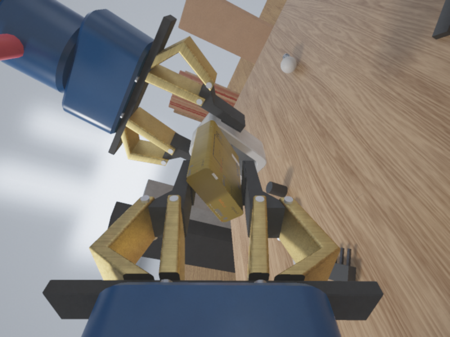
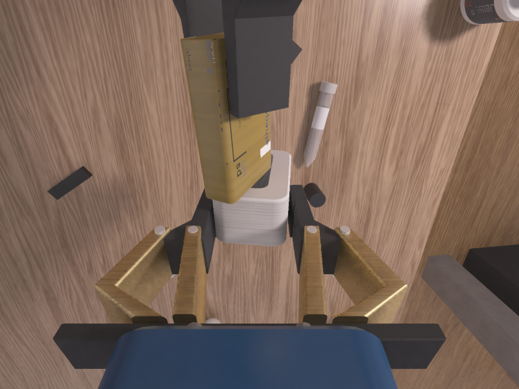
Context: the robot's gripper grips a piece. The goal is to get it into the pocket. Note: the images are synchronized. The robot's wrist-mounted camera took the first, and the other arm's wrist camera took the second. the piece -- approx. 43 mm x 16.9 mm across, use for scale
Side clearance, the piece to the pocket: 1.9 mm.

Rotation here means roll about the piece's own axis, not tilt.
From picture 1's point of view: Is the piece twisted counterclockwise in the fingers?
Yes
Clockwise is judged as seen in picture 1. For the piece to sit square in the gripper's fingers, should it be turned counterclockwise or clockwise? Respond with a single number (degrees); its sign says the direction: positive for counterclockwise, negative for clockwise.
-31.6
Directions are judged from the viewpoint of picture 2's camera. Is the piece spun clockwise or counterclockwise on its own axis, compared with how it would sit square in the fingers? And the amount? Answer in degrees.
Counterclockwise, 31.6 degrees
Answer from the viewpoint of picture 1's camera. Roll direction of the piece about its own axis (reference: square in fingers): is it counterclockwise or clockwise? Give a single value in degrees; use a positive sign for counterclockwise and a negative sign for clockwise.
31.6
